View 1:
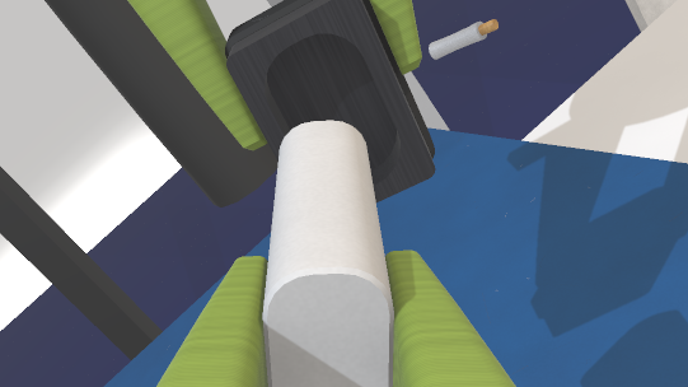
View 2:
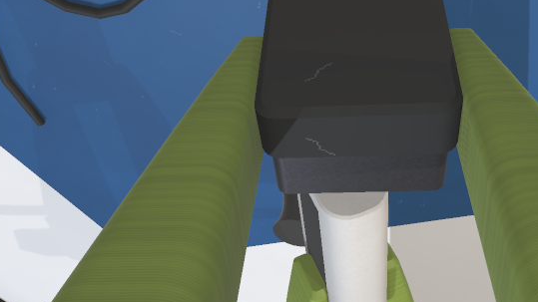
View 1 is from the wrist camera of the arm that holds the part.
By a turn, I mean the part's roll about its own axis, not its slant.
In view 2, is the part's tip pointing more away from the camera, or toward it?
toward
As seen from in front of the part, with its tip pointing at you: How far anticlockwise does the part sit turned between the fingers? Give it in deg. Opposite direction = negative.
0
